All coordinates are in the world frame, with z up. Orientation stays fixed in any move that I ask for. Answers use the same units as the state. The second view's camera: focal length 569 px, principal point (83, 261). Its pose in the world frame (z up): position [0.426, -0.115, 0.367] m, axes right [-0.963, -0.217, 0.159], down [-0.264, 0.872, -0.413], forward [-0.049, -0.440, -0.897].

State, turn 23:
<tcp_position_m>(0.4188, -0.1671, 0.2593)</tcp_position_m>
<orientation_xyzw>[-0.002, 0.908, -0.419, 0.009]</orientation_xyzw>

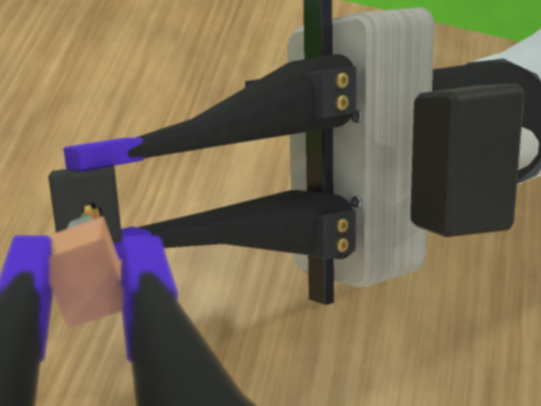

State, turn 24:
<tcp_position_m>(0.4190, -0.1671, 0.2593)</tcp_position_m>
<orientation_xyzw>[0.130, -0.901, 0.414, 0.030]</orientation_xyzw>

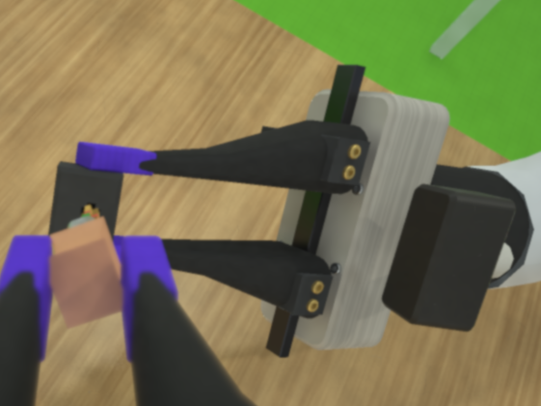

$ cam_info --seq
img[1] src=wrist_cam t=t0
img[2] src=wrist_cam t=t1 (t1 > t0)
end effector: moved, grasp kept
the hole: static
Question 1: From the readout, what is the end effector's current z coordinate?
0.2593 m
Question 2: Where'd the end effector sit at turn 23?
(0.4188, -0.1671, 0.2593)
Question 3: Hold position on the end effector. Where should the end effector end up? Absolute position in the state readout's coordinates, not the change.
(0.4190, -0.1671, 0.2593)
